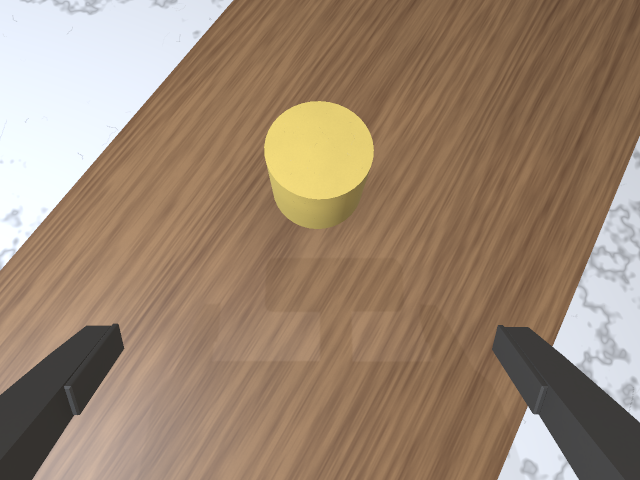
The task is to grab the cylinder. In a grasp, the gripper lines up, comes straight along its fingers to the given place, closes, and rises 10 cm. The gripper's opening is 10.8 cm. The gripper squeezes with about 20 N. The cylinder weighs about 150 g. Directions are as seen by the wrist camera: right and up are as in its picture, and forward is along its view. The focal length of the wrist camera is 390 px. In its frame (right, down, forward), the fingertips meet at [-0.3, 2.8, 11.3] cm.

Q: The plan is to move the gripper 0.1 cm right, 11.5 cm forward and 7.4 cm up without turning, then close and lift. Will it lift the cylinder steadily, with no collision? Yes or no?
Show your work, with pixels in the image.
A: Open fingertips: [224, 160] and [409, 163]
Their height above the table: 4.7 cm
Way in: clear.
The fingers overlap it by 1.2 cm from their tips.
Width at the pads: 6.1 cm
Once gripped, the pads press on it about 5° from head-on.
Weight: about 150 g
Center of mass: [318, 169]
The pads can hold that.
Answer: Yes

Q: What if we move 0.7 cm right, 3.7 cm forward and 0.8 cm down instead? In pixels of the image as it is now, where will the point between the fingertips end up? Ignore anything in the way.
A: [329, 332]

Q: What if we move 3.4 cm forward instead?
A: [312, 313]

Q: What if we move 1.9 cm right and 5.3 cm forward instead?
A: [358, 305]

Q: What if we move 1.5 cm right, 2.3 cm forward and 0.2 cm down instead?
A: [354, 324]

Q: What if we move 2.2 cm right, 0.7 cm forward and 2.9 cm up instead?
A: [381, 236]

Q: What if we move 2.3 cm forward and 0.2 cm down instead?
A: [311, 324]

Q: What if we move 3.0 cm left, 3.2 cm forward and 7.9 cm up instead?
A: [231, 103]
